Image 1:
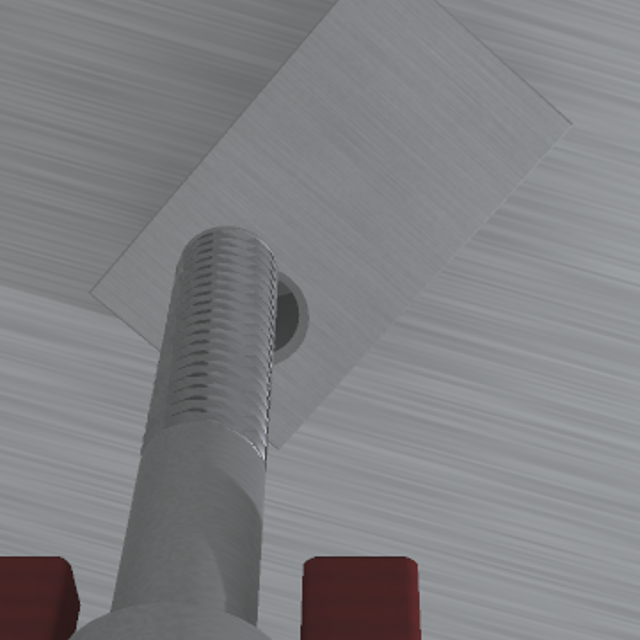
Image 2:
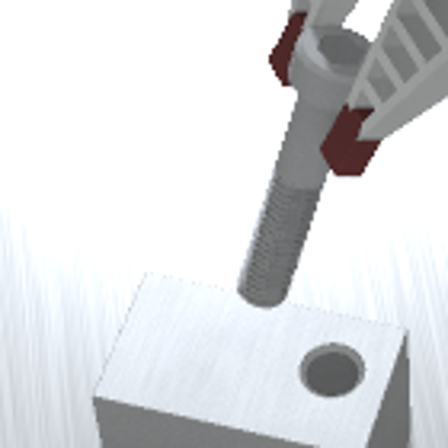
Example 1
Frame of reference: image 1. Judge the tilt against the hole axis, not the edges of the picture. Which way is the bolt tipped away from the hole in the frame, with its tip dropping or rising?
rising
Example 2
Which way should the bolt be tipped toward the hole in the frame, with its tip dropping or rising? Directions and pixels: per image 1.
dropping
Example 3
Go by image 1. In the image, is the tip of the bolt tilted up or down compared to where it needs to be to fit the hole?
up
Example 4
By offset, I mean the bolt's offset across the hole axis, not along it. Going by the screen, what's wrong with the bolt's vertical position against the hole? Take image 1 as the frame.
It's high
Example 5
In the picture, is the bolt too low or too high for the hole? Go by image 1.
It's too high in the picture.
